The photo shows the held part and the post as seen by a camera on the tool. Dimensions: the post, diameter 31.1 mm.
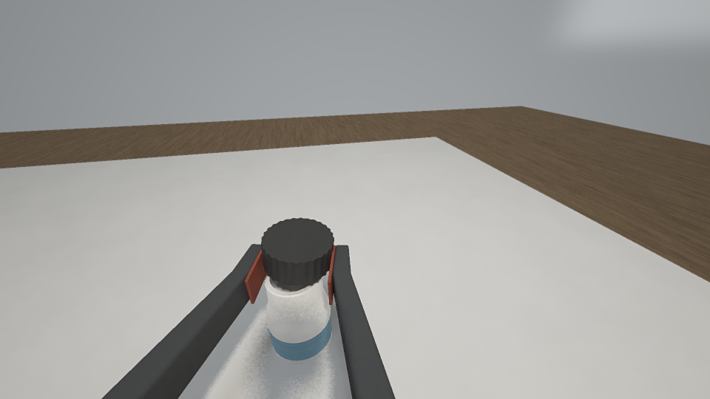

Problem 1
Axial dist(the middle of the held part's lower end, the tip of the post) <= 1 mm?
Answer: no
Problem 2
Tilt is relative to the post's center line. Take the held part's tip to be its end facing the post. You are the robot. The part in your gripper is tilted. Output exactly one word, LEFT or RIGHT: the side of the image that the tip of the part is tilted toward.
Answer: LEFT
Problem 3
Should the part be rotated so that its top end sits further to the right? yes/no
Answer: no
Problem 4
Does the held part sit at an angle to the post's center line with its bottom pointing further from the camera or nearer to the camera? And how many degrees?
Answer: 3 deg further
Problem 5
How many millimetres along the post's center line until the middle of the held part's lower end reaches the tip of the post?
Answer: 10.4 mm
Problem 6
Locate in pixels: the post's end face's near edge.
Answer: [295, 294]
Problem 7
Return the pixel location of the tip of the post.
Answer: [293, 274]
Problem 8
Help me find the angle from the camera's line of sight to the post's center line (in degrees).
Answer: 47
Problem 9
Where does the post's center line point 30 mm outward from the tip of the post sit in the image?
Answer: [286, 229]
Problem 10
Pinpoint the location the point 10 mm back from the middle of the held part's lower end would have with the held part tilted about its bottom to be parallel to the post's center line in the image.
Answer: [296, 244]
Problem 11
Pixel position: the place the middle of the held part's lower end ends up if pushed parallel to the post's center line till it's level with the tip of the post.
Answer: [300, 273]
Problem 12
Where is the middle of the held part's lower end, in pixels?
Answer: [298, 259]
